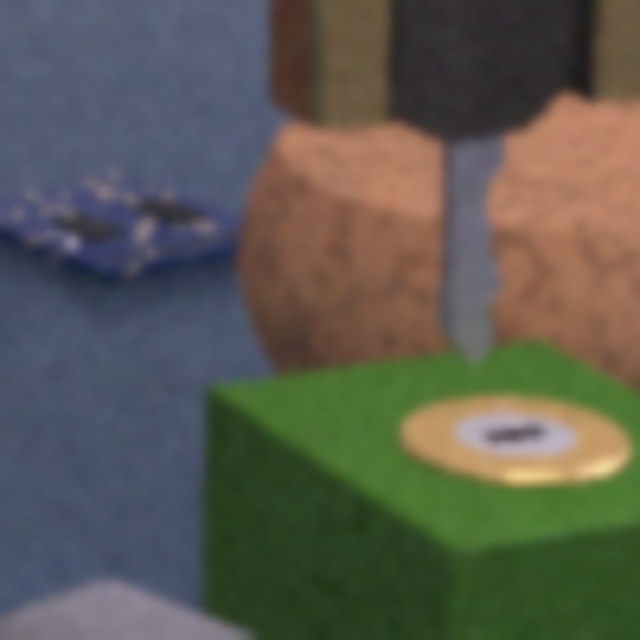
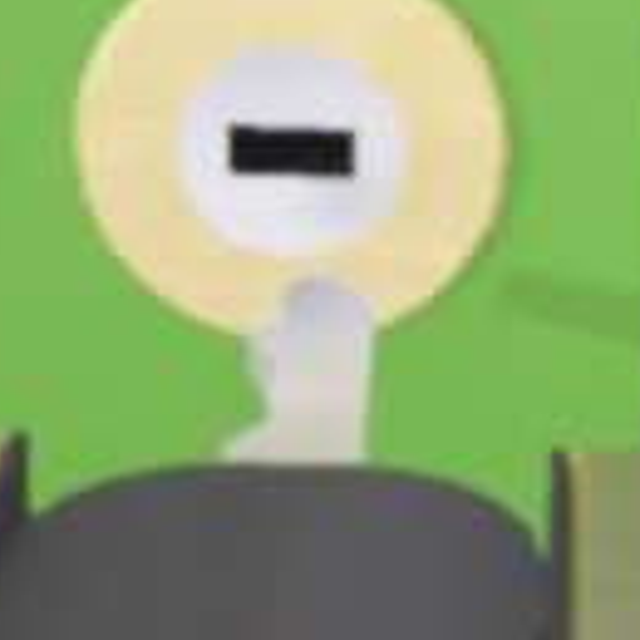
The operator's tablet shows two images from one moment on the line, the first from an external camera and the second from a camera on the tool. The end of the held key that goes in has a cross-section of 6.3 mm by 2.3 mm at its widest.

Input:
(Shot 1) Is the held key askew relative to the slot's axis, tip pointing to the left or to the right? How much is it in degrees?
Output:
Right, 1°

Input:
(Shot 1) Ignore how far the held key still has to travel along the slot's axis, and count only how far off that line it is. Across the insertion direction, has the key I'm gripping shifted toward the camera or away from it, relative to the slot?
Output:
It has shifted away from the camera.

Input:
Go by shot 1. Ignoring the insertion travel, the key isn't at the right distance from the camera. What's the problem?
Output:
It's too far from the camera.

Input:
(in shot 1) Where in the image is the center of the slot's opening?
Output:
x=515, y=435

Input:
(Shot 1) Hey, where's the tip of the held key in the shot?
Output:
x=471, y=356

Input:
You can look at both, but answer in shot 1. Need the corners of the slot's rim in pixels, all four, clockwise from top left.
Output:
x=477, y=434, x=536, y=425, x=553, y=435, x=493, y=444

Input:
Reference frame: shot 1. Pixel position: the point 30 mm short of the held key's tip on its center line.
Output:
x=473, y=70

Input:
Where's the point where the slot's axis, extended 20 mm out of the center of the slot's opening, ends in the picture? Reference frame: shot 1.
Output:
x=520, y=242

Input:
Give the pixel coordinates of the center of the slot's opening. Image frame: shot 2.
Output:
x=291, y=151

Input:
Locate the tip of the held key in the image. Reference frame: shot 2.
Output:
x=316, y=295

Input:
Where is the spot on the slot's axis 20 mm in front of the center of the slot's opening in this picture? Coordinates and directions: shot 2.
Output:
x=256, y=295

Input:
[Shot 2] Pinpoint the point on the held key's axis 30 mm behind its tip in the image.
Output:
x=279, y=566

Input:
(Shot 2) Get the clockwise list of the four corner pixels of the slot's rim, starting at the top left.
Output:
x=226, y=122, x=357, y=127, x=356, y=180, x=226, y=175

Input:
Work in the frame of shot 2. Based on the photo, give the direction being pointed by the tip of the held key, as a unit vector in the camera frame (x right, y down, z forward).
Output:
[-0.10, -0.36, 0.93]

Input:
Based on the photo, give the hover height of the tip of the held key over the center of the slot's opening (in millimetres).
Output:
6.6 mm

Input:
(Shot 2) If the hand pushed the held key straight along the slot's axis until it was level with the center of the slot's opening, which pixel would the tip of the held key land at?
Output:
x=325, y=248

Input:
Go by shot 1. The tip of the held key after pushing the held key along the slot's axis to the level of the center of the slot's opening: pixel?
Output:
x=470, y=419
